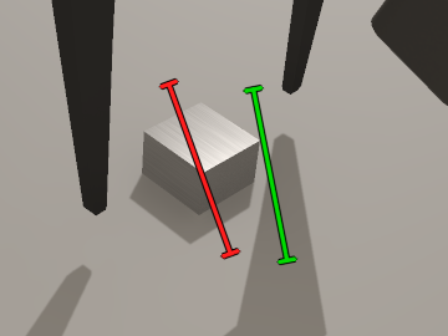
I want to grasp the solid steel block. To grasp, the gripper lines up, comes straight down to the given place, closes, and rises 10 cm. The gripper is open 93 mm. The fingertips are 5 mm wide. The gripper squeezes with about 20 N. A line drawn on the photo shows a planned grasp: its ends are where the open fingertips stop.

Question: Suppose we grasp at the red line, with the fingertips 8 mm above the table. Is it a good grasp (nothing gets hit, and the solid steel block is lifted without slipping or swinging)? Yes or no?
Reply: Yes
